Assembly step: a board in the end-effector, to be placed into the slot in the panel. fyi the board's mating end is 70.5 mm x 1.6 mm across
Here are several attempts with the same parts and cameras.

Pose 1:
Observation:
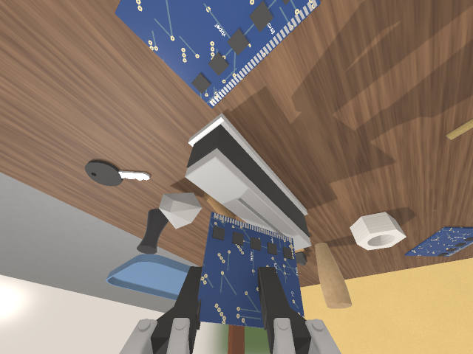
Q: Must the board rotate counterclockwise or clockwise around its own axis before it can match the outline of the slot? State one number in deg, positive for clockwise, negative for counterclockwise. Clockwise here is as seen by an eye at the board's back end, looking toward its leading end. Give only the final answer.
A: +22
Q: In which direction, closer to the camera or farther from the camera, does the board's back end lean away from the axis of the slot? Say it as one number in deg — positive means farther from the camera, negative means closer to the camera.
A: +4
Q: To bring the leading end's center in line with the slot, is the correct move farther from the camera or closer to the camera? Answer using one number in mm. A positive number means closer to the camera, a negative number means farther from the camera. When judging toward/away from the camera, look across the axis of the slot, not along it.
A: -1.4
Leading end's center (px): (255, 226)
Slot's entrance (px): (268, 224)
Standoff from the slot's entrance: 2.4 mm

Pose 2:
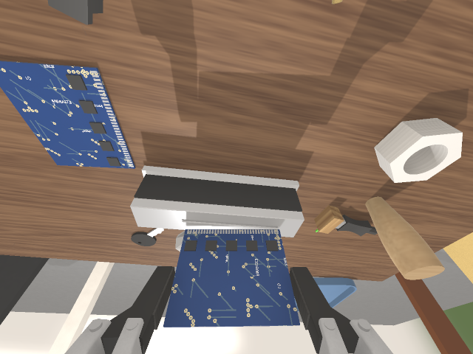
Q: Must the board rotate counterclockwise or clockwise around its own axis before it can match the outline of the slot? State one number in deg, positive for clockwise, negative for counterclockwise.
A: +6
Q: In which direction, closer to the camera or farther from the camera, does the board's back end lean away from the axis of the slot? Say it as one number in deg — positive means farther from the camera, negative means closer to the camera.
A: -2
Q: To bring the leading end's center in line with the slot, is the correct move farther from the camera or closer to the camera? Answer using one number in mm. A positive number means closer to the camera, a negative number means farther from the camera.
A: +4.1
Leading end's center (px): (232, 229)
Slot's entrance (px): (231, 224)
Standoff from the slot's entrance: 2.2 mm

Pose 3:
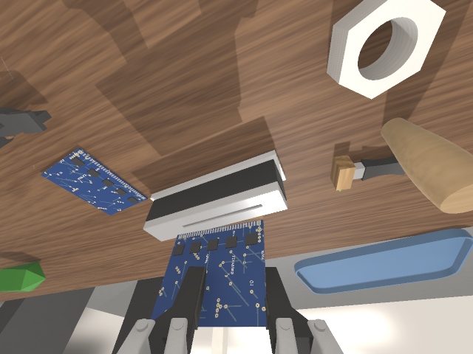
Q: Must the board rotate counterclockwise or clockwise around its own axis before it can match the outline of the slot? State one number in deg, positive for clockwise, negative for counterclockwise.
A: -3
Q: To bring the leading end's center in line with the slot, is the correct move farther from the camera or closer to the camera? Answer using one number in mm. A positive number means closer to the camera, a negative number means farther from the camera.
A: -2.9
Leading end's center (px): (217, 228)
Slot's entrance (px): (219, 217)
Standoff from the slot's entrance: 12.0 mm

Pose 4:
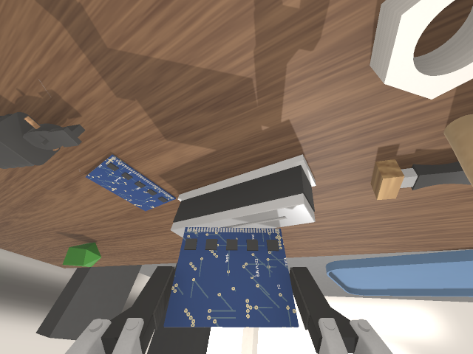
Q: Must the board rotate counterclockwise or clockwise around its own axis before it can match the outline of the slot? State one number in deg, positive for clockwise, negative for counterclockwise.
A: -34
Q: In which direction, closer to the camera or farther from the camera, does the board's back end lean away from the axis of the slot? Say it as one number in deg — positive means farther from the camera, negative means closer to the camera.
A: -6
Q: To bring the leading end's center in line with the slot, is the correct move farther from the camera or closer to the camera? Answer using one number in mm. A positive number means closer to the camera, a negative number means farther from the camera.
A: -3.9
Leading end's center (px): (233, 228)
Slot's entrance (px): (241, 225)
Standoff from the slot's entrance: 5.5 mm

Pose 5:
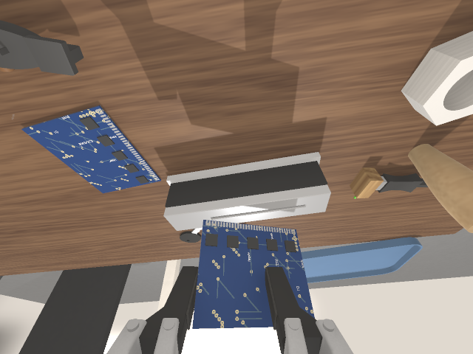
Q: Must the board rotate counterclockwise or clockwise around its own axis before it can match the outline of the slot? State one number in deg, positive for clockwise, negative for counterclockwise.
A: -25
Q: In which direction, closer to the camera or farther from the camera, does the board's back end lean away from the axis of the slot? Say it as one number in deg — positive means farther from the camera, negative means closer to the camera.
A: +4
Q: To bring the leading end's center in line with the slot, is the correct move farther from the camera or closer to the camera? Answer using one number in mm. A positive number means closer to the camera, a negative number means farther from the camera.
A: +0.2
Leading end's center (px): (252, 225)
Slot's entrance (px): (257, 212)
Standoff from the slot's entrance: 10.2 mm
